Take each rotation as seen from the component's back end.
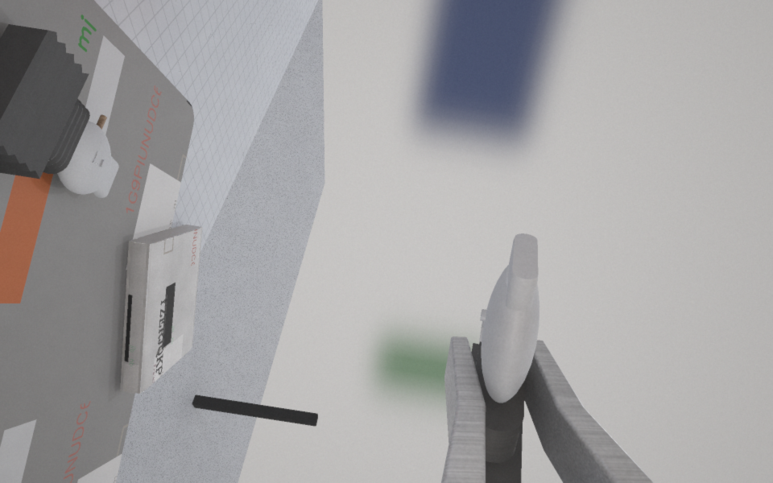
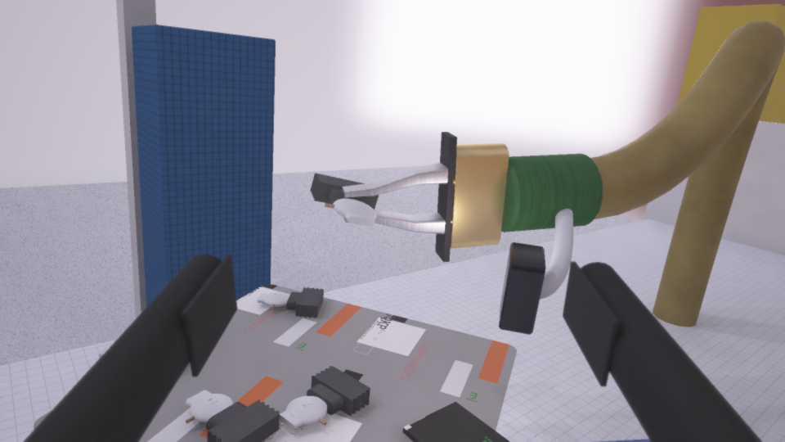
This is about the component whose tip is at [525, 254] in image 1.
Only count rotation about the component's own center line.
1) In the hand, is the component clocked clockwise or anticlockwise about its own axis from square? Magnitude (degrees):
anticlockwise, 16.2°
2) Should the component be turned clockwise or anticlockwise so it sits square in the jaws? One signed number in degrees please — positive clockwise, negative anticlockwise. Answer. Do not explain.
+16.2
